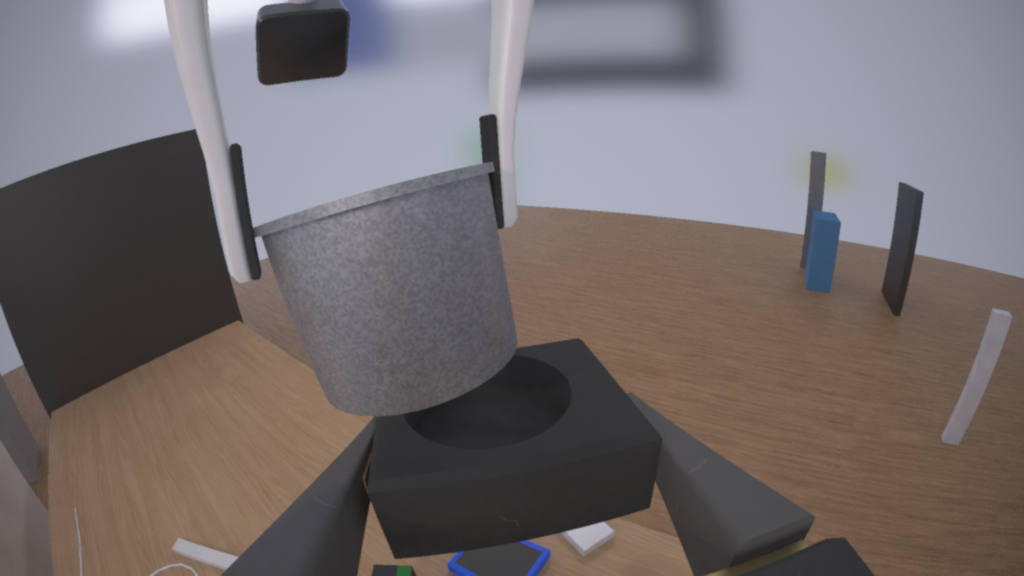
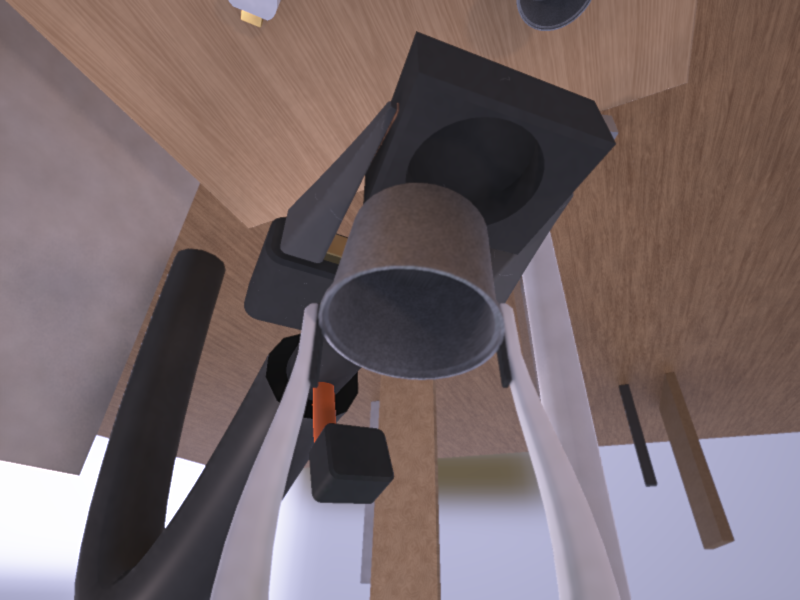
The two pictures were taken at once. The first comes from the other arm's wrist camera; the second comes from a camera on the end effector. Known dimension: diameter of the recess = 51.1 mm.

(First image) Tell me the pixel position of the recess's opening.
[486, 393]

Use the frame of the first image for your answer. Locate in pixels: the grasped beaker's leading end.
[418, 359]

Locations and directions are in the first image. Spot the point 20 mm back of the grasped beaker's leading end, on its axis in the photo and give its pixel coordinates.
[395, 280]

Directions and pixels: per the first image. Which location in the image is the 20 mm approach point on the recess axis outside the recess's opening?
[479, 333]

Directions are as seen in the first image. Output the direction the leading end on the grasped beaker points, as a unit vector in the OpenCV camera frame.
[0.21, 0.94, 0.28]

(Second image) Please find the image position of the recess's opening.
[473, 179]

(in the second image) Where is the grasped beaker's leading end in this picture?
[419, 241]

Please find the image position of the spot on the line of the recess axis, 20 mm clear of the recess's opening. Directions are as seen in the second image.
[479, 217]

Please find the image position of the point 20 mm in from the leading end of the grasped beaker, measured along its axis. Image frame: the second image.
[414, 281]

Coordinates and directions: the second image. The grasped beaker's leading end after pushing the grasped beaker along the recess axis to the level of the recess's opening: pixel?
[417, 198]

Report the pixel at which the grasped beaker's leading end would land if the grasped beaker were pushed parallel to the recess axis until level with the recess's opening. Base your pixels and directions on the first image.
[433, 432]

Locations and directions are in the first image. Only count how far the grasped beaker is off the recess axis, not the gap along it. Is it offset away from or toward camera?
Toward

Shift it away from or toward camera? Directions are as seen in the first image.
Away

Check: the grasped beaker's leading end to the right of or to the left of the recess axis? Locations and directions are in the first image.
left

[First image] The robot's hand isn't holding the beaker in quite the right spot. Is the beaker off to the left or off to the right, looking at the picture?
It's off to the left.

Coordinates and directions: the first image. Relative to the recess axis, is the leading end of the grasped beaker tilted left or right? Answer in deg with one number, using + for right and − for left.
8

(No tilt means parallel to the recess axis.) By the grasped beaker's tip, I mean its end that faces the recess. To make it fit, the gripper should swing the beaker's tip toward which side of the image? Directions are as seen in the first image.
Left

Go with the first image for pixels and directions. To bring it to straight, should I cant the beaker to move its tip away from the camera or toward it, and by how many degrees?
Tip away from the camera, 3°

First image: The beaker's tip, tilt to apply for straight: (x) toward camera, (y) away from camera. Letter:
y
